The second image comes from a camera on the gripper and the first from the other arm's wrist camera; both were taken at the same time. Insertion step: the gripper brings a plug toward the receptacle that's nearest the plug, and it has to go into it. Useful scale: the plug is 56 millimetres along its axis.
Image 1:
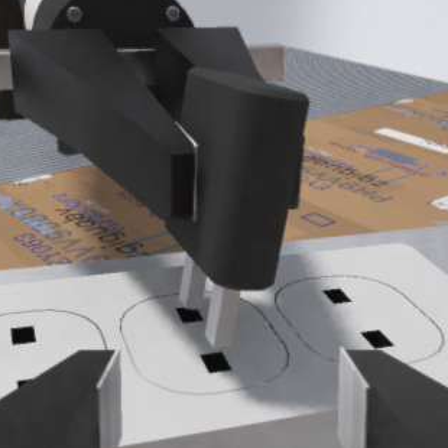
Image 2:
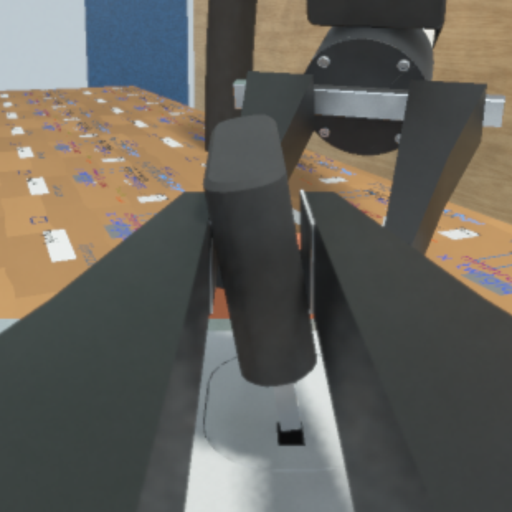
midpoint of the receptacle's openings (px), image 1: (201, 337)
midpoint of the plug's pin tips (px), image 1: (202, 323)
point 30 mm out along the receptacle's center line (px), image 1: (205, 219)
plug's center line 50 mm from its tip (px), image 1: (239, 107)
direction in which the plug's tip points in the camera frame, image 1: [-0.16, 0.95, 0.28]
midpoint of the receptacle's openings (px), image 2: (287, 401)
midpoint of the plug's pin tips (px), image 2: (286, 385)
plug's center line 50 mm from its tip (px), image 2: (248, 171)
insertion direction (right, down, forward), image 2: [0.00, 0.99, 0.13]
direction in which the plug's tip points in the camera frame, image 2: [0.17, 0.96, 0.24]
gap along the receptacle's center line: 3.8 mm
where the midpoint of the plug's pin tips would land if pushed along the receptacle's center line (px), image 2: (286, 401)
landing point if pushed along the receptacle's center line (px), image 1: (202, 337)
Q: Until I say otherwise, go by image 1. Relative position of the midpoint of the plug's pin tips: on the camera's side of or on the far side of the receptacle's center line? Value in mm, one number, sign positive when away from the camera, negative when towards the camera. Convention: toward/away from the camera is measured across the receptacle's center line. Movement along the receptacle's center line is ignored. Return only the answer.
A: -0.1
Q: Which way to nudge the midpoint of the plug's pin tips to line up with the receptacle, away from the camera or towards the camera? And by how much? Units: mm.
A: away, 0.1 mm
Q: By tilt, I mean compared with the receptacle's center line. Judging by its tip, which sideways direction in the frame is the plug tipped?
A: Left
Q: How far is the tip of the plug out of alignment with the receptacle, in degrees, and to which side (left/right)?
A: 8 degrees, left
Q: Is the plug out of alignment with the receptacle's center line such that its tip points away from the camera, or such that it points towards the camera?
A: towards
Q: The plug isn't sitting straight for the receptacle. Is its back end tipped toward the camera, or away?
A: Away
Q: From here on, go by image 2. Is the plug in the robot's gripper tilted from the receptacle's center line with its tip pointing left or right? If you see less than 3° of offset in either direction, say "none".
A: right
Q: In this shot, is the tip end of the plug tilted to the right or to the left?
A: It's tilted to the right.
